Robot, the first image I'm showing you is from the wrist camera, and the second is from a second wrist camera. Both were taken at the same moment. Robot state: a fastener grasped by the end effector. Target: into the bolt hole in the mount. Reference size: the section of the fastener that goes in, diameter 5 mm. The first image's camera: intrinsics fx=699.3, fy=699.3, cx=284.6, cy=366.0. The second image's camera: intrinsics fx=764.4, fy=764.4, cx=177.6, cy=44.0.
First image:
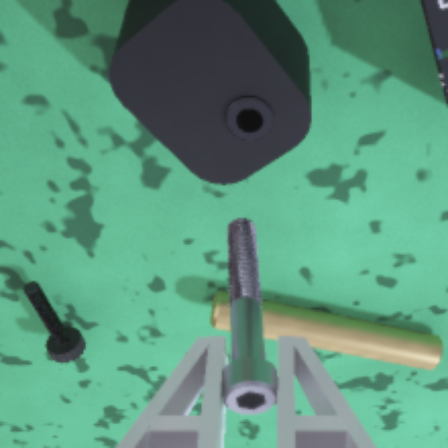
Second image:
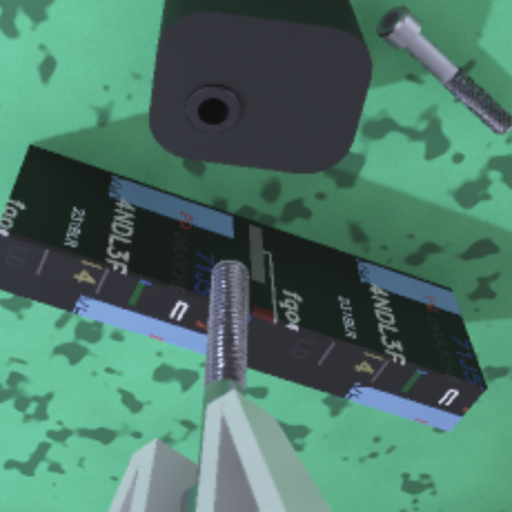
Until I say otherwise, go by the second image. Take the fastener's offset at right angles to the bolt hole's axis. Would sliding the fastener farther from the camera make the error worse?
Yes
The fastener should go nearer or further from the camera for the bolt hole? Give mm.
Nearer, 2.5 mm.
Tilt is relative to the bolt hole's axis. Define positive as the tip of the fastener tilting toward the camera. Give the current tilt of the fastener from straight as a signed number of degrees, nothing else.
3.1
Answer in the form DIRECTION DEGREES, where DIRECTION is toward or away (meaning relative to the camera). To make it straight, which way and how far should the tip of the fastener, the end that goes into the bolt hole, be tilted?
away 3.1
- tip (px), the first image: (241, 228)
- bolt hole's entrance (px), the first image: (249, 120)
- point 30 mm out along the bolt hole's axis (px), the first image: (244, 218)
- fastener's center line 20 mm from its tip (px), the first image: (246, 317)
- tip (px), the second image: (230, 272)
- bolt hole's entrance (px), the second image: (213, 111)
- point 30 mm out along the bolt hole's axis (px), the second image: (212, 225)
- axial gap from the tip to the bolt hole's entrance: 36.6 mm
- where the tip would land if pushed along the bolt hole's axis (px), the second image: (227, 123)
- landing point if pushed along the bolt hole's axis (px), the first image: (248, 105)
